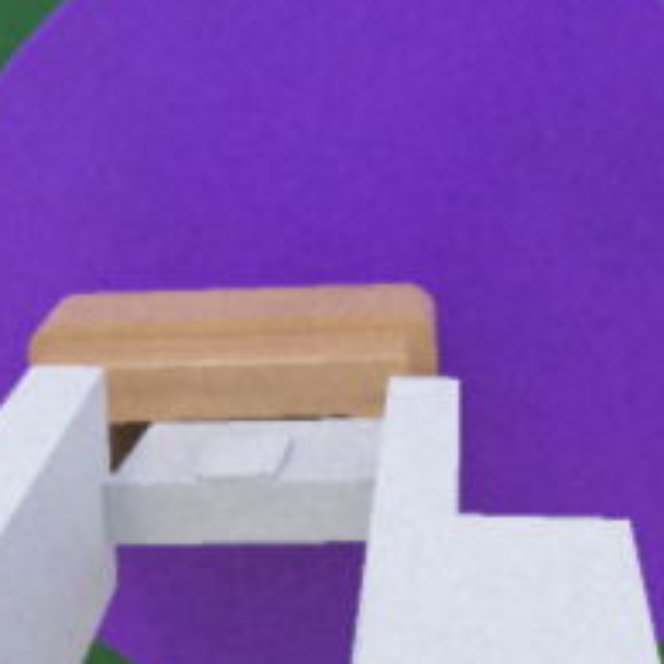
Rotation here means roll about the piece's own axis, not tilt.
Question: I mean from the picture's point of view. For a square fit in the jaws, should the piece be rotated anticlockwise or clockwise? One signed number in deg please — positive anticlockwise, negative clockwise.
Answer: -5

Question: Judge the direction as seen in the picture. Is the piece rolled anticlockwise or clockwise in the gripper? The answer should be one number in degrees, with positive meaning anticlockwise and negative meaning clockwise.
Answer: 5

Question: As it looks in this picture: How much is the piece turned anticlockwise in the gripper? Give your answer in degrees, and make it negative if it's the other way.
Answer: 5

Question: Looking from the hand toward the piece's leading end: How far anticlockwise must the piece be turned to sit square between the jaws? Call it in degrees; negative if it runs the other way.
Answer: -5
